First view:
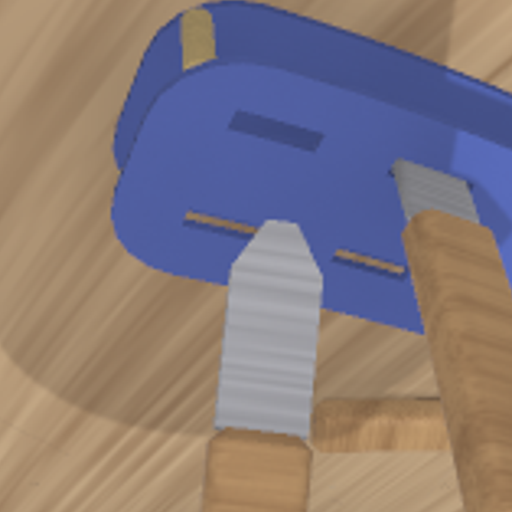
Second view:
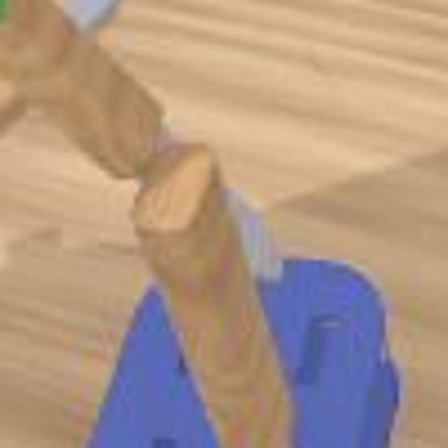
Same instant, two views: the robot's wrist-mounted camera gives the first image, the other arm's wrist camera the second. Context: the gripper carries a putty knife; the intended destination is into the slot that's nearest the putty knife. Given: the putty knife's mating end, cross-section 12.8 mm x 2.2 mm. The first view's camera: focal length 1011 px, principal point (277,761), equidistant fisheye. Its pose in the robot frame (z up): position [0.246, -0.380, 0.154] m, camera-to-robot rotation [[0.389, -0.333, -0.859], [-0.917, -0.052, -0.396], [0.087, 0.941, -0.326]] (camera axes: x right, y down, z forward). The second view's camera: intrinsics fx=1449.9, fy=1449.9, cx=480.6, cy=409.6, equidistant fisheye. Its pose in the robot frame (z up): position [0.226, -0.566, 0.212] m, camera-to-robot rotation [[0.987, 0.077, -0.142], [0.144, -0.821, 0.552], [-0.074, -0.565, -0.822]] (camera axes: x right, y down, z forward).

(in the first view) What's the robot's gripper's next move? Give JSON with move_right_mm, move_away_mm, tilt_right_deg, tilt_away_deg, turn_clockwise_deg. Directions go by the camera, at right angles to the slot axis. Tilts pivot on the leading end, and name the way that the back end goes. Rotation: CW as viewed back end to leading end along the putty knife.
{"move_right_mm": 1.3, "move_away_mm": -2.2, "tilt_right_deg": 13, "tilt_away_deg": -26, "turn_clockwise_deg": 12}
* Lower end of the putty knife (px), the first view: (281,222)
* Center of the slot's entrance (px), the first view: (276,131)
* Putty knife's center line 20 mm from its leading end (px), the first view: (268,354)
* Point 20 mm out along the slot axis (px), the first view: (289,210)
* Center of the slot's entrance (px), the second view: (314,349)
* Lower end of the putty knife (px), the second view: (278,272)
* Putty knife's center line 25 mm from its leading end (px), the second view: (175,176)
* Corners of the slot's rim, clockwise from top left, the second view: (312,314), (334,316), (316,385), (293,383)
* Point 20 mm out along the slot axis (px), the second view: (293,273)
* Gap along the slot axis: 19.9 mm
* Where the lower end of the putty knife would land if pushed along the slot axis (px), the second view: (300,348)
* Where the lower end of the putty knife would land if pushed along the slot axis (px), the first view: (270,143)

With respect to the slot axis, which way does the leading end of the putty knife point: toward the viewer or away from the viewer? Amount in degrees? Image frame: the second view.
12 degrees toward

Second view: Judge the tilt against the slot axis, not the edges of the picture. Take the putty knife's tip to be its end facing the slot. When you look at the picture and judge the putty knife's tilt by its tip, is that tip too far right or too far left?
The tip is too far right.

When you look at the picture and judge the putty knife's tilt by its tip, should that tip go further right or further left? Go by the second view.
The tip should go further left.

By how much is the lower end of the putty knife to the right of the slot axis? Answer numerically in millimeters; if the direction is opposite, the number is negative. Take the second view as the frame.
-2.3

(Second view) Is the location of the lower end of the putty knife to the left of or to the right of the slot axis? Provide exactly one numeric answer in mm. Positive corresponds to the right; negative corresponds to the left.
-2.3
